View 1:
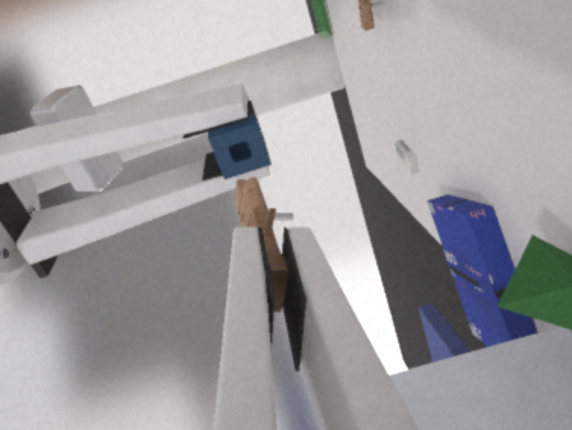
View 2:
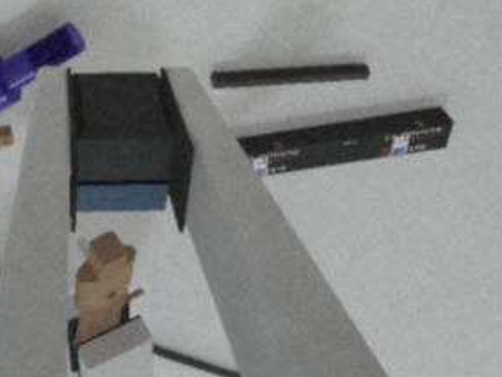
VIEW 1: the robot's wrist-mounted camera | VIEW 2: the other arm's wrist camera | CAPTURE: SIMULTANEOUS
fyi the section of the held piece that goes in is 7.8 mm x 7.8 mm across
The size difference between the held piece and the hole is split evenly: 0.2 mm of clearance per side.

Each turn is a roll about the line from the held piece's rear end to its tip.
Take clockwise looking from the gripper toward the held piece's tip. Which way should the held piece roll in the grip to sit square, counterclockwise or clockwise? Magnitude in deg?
counterclockwise, 6 degrees

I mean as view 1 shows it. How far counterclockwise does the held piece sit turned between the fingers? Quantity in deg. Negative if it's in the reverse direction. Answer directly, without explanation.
-6

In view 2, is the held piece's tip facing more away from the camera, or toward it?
toward
